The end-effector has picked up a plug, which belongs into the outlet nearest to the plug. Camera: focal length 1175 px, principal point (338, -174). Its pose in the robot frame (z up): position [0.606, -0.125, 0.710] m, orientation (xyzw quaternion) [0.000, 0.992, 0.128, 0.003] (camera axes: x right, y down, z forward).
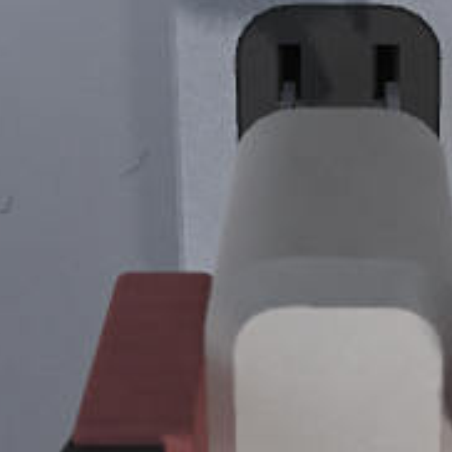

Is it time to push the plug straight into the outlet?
Yes. It's lined up and straight, so slide it straight in.
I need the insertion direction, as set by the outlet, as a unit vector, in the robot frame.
[0.00, 0.00, -1.00]
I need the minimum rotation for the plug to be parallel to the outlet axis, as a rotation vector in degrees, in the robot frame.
[0, 0, 0]
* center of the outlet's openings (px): (338, 107)
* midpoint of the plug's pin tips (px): (340, 140)
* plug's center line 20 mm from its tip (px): (339, 233)
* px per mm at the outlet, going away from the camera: 6.8
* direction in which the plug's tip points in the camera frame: [0.01, -0.25, 0.97]
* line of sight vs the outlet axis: 28 deg
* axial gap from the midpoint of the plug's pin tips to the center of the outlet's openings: 8.6 mm
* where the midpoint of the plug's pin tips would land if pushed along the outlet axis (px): (340, 107)
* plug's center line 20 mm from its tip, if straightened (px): (339, 233)
